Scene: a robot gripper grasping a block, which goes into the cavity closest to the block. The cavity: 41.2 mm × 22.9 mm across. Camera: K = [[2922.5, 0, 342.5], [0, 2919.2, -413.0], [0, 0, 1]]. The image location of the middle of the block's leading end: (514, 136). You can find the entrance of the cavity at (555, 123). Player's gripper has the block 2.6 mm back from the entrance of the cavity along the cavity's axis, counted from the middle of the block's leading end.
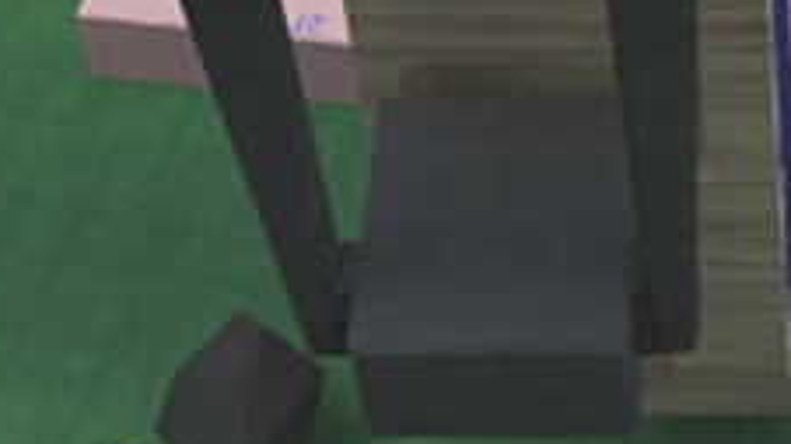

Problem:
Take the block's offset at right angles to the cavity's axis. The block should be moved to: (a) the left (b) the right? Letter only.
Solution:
b
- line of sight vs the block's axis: 48°
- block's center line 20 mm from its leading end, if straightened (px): (506, 239)
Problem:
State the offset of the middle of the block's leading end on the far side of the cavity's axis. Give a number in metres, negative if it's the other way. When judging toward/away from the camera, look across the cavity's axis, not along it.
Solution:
0.0006
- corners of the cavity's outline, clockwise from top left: (412, 73), (687, 69), (695, 173), (429, 175)
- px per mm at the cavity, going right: 6.6
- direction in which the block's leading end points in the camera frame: [0.10, -0.61, 0.78]
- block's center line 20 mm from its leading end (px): (506, 239)
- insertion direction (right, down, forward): [0.10, -0.61, 0.78]
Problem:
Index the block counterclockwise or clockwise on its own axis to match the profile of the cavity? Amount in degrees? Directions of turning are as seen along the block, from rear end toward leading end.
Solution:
1° clockwise
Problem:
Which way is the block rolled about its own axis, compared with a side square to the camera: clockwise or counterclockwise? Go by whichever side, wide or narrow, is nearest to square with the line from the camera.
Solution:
counterclockwise
